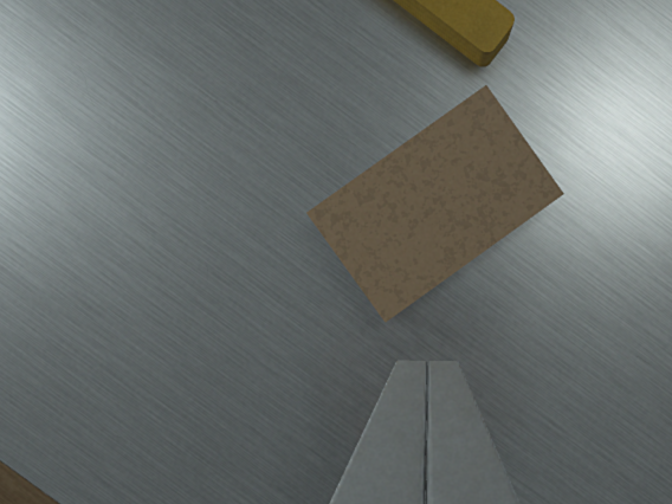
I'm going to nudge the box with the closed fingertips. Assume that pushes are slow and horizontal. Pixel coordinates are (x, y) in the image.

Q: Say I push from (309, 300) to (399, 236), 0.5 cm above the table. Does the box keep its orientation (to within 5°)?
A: Yes

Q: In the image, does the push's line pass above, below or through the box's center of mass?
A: Through it

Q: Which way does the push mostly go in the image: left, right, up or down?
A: right
